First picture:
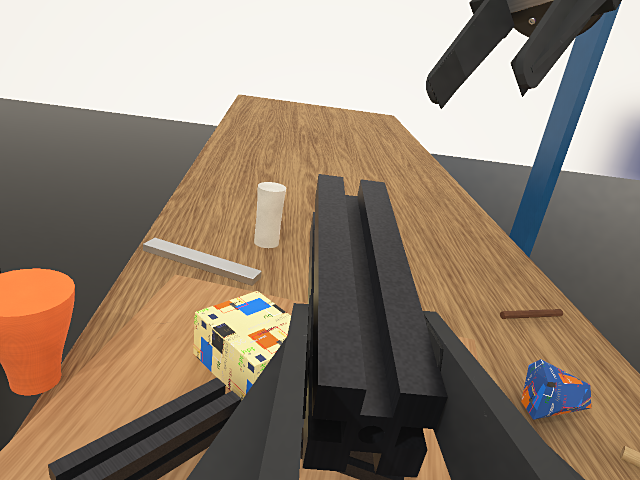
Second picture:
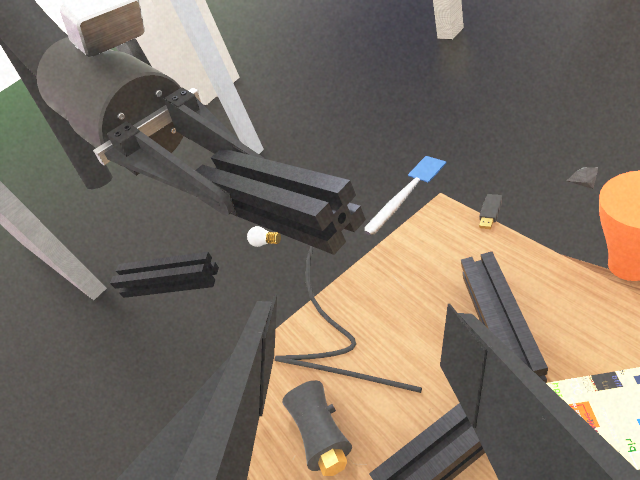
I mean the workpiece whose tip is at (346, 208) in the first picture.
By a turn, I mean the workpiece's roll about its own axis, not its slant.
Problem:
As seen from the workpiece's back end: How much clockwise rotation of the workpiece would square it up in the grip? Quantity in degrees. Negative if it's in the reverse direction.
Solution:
-4
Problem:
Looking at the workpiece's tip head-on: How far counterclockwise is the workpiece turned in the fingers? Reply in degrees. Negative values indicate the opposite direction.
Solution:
4
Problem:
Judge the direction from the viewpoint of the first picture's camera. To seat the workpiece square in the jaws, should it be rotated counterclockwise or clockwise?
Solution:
counterclockwise
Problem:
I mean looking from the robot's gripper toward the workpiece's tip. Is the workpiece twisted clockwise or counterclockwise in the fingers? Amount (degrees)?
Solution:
4 degrees clockwise
